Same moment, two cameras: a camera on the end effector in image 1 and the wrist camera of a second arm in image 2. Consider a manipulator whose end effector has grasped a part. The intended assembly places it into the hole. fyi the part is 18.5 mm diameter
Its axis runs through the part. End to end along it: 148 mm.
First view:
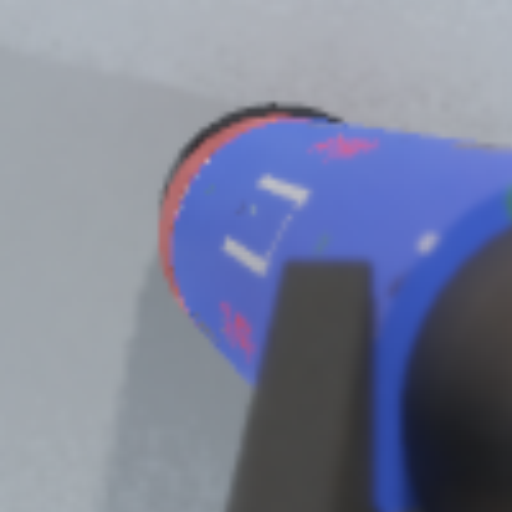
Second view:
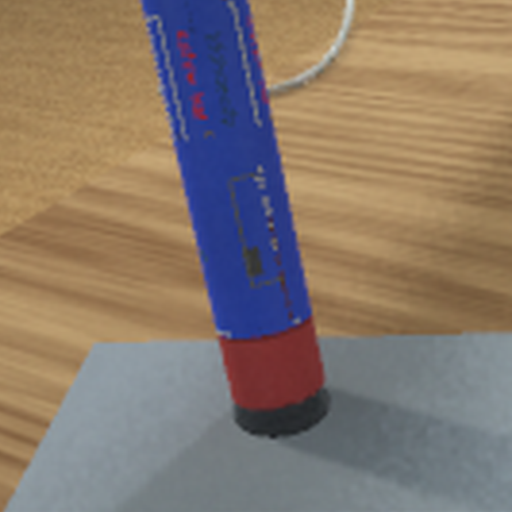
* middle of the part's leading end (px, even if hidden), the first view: (277, 234)
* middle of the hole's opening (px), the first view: (280, 224)
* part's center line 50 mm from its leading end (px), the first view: (370, 284)
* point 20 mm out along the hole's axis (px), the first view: (253, 290)
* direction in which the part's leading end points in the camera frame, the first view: [-0.21, 0.02, 0.98]
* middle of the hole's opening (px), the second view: (281, 405)
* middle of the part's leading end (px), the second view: (279, 392)
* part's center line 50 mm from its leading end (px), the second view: (225, 140)
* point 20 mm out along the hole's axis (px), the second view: (268, 320)
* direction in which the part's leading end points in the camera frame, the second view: [0.18, 0.96, 0.23]
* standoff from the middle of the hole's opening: 3.3 mm
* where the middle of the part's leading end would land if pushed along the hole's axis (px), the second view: (281, 405)
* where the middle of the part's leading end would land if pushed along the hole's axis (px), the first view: (281, 224)

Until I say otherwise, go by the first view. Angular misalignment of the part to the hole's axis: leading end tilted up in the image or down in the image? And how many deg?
down, 10.3°

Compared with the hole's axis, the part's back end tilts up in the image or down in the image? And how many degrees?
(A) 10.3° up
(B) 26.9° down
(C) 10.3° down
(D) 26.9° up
A

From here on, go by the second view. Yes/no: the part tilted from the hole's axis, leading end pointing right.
yes
